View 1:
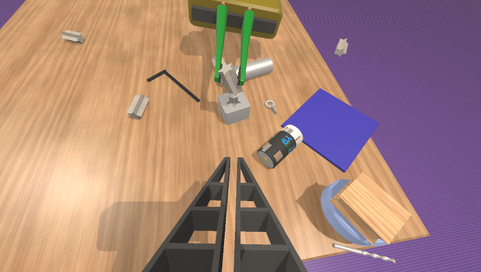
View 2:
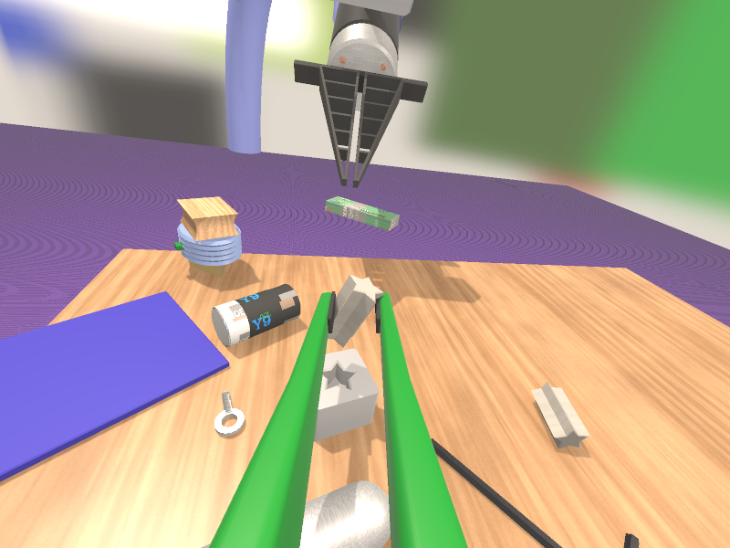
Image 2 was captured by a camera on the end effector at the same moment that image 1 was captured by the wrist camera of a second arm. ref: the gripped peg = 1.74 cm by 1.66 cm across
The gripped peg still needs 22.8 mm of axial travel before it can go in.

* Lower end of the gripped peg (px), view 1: [236, 90]
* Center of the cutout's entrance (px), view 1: [233, 100]
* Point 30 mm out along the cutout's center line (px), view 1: [233, 82]
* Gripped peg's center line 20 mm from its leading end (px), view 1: [229, 77]
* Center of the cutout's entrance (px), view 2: [337, 375]
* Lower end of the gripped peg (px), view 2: [335, 333]
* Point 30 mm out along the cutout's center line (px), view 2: [344, 329]
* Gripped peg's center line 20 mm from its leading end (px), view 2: [354, 304]
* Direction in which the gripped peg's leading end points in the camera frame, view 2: [-0.48, 0.73, 0.49]
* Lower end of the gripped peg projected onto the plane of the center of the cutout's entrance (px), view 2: [331, 367]
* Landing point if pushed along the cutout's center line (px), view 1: [236, 104]
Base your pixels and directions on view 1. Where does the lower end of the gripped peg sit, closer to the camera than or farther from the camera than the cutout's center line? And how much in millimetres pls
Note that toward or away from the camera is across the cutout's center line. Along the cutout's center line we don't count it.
5.5 mm closer
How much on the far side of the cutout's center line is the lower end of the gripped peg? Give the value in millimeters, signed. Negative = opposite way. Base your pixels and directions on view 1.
-5.5
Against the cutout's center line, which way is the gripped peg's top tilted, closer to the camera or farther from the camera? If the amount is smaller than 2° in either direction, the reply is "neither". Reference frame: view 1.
Farther
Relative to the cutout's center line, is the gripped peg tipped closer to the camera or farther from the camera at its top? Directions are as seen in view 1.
Farther
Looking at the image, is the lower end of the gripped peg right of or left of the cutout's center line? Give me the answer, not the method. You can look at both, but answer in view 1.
Right
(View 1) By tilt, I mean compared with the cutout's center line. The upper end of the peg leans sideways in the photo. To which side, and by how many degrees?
Left, 20°
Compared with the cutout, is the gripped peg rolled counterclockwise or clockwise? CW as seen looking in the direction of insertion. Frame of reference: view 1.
Clockwise
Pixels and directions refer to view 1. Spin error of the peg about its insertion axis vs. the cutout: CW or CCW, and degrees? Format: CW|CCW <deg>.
CW 13
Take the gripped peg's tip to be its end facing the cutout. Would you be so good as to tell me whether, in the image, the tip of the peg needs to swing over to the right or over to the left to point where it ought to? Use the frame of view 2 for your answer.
It needs to swing 21° over to the right.
